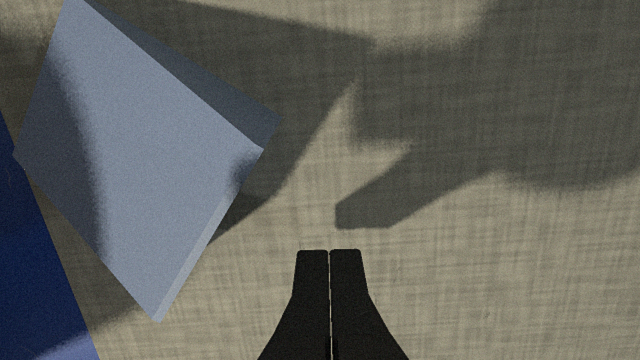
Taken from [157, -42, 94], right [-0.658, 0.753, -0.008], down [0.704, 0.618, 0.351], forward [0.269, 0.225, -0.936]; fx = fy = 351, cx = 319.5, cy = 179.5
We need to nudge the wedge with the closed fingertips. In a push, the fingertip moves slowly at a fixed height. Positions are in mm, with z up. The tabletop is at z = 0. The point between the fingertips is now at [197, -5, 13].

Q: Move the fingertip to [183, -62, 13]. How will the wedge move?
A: It slides, and turns counterclockwise by about 45° (seen from above).

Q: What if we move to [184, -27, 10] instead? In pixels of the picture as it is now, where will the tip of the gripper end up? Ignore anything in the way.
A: [299, 175]
